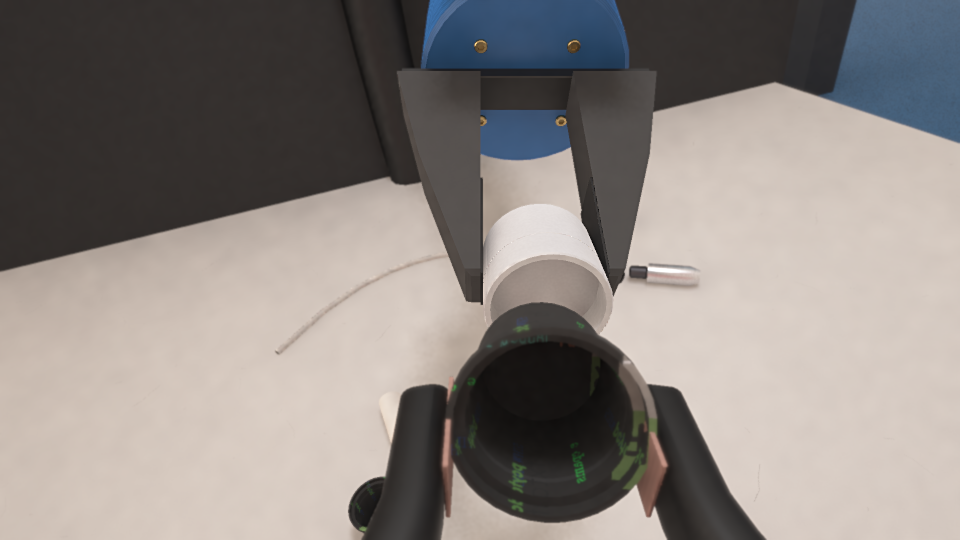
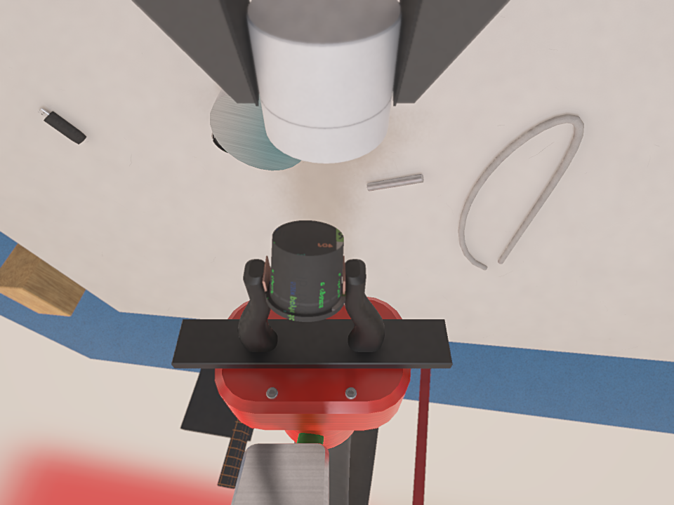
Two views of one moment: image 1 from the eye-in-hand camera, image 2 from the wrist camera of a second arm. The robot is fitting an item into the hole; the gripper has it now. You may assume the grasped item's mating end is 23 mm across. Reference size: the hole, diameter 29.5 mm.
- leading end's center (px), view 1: (540, 363)
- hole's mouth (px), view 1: (548, 309)
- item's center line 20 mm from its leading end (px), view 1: (547, 415)
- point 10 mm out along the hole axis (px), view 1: (553, 334)
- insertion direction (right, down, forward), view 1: [0.00, -0.52, 0.85]
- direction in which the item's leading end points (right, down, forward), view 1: [0.07, -0.17, 0.98]
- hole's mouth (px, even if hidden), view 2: (326, 123)
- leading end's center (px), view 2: (308, 236)
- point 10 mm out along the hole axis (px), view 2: (327, 152)
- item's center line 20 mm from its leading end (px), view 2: (306, 286)
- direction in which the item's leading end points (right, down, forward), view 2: [0.07, -0.85, -0.52]
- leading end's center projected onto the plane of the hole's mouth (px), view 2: (300, 153)
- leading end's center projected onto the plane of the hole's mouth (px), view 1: (525, 268)

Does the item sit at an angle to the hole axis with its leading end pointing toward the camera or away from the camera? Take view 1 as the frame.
away

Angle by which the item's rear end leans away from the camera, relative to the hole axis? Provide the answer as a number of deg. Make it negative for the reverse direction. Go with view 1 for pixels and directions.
-22

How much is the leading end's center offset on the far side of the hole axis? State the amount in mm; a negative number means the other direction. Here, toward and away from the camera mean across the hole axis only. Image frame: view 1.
-13.4

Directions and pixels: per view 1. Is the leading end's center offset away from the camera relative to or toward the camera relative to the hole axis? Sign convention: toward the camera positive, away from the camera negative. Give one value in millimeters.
+13.4

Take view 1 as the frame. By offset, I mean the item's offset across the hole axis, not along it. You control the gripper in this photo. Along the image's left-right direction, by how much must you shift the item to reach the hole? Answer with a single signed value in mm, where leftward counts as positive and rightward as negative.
-3.7 mm
